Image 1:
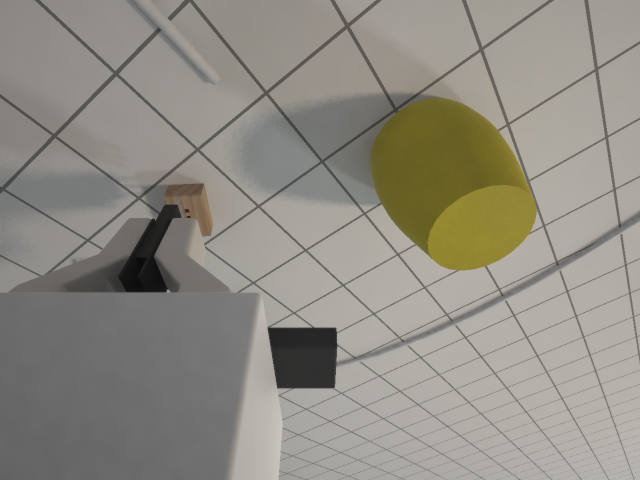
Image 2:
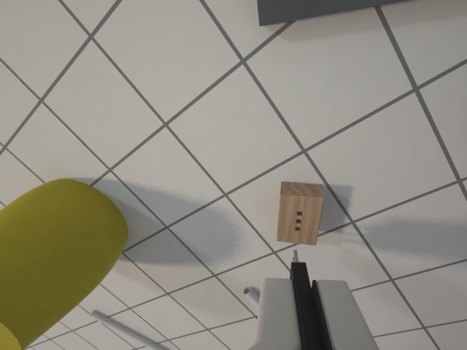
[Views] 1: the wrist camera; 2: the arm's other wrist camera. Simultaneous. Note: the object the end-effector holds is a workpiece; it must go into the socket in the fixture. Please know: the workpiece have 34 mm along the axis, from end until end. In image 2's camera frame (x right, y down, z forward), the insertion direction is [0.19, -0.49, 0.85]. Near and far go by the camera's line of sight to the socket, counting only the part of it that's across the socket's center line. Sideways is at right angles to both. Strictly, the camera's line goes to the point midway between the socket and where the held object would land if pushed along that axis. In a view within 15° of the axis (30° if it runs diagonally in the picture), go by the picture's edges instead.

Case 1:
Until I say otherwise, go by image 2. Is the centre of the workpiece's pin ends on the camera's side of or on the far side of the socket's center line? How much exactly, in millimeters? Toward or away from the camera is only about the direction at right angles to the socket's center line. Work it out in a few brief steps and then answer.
Image 2: tip at (294,258), socket at (298,221)
Image 1: tip at (181,206), socket at (188,217)
Let g be the gap along the axis, d the offset away from image 2's camera, and s the offset to the right in image 2
s ≈ -1.9 mm
In image 2 it looks 12.6 mm out along the axis: 0.63 g + 0.77 d + 0.01 s = 12.6
In image 1 it looks -3.5 mm out along the axis: 0.62 g - 0.68 d + 0.39 s = -3.5
Solving: g = 7.1 mm, d = 10.6 mm
=> Far side, 10.6 mm
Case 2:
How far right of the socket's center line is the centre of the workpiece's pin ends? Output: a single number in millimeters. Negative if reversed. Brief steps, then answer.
Tip at (294,258), socket at (298,221)
Gap along the axis ≈ 7.1 mm
Pushed straight in, it lands at (294,243)
Its miss has a component of 5.4 px left
Scale that way ≈ 2.82 px/mm
Offset = 5.4 / 2.82 = 1.9 mm
=> -1.9
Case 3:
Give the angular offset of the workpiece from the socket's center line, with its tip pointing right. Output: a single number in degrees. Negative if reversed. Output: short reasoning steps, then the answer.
Tip at (294,258)
20 mm back along its center line: (303,312)
If it were straight, that would be at (294,311)
The difference has a component of 8.5 px right
At about 3.62 px/mm, that's 8.5 / 3.62 = 2.3 mm
Its rear end leans asin(2.3 / 20) = 7° that way, so its tip points left
=> -7
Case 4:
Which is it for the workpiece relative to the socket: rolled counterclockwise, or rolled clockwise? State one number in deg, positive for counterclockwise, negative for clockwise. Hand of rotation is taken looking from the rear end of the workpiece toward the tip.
+1
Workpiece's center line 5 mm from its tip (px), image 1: (177,214)
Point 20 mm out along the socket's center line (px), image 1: (179,249)
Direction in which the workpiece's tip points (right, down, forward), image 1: [0.00, -0.65, 0.76]
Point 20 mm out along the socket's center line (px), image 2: (300,266)
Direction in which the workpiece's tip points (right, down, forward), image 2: [0.07, -0.49, 0.87]
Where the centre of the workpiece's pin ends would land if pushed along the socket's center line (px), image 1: (184,196)
